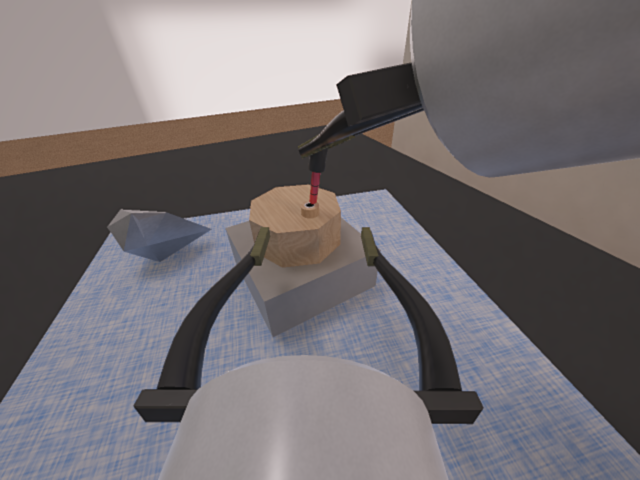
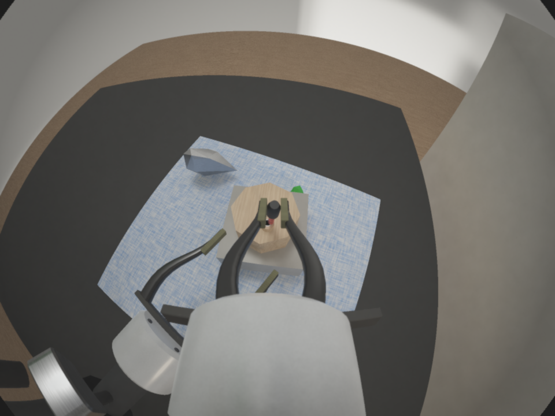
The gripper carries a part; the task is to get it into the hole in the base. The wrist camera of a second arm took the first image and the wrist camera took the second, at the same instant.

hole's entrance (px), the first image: (309, 205)
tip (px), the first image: (312, 202)
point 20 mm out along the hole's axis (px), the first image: (308, 182)
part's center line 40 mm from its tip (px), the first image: (318, 155)
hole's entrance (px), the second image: (267, 222)
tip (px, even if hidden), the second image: (270, 222)
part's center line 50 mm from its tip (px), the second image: (274, 205)
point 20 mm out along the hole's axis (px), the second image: (267, 214)
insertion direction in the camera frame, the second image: [-0.04, 0.49, 0.87]
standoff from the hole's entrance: 0.9 mm
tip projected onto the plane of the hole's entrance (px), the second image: (270, 222)
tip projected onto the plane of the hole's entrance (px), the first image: (313, 203)
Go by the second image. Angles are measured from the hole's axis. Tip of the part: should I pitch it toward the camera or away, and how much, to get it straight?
Toward, 9°
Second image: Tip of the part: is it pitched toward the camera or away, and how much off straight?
Away, 9°
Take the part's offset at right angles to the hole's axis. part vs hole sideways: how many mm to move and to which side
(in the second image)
3.5 mm, left
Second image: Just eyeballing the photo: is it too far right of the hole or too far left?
It's too far right.
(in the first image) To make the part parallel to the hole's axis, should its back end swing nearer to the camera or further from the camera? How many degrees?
further, 6 deg
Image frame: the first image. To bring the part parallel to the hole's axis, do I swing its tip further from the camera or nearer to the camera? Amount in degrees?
nearer, 6 deg
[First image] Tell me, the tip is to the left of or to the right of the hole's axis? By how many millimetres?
right, 2.6 mm
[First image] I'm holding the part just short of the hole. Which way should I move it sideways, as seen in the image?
Left.
